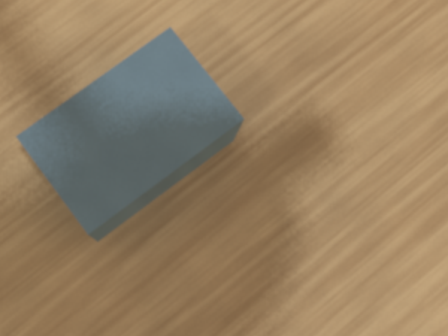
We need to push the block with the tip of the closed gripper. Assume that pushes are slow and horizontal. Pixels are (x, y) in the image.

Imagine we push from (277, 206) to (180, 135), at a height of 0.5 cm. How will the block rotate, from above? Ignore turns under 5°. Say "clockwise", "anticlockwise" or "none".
anticlockwise
